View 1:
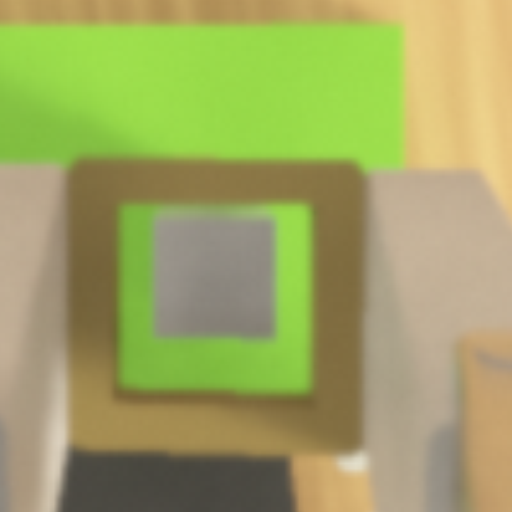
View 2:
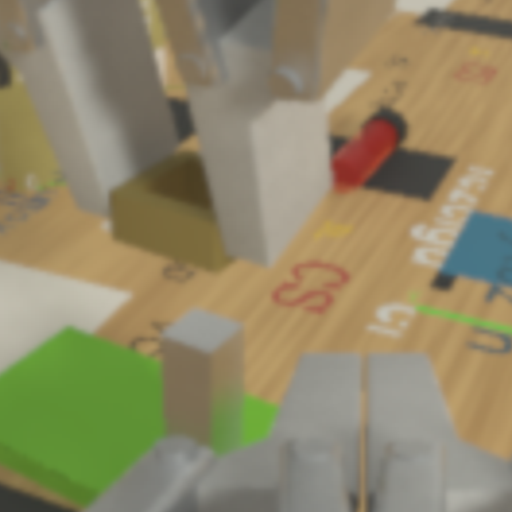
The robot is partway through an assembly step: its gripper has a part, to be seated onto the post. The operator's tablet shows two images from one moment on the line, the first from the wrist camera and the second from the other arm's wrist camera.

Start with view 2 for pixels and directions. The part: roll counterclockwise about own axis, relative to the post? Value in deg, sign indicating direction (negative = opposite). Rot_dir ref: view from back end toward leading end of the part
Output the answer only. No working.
0

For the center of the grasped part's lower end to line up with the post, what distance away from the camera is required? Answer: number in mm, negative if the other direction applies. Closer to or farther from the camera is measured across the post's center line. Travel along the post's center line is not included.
0
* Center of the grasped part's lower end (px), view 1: (213, 295)
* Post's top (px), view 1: (214, 278)
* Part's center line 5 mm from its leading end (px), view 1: (213, 300)
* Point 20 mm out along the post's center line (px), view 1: (214, 293)
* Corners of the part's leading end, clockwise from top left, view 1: (76, 156), (355, 158), (355, 438), (75, 430)
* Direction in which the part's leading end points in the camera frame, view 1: [0.15, 0.03, 0.99]
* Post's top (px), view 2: (202, 329)
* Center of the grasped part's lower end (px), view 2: (200, 231)
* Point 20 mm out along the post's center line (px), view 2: (200, 239)
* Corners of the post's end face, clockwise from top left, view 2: (159, 334), (194, 307), (244, 324), (210, 353)
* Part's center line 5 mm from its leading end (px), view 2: (199, 206)
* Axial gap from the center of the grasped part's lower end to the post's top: 22 mm
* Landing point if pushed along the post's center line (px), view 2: (201, 329)
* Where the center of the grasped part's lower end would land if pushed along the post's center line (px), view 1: (214, 278)

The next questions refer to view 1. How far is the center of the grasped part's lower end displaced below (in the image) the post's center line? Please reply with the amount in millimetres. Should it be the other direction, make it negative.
0
